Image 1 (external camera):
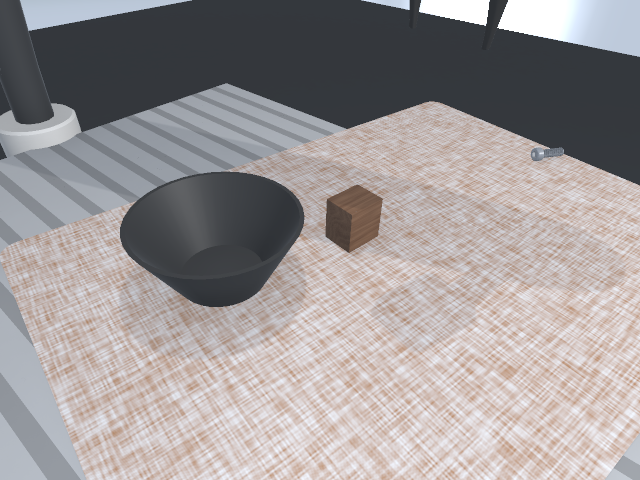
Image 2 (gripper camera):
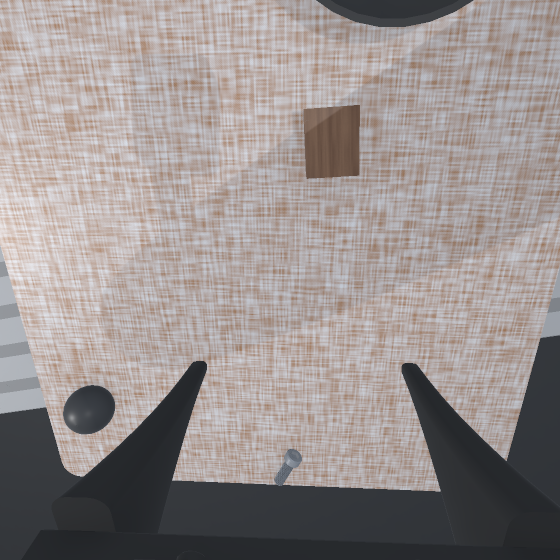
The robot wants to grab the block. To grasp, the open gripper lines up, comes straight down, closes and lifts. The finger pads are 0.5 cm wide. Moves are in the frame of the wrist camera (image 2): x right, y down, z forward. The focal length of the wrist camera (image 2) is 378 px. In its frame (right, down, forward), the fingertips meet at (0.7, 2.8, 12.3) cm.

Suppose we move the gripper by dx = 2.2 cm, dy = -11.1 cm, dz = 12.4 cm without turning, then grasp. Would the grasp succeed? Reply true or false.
true
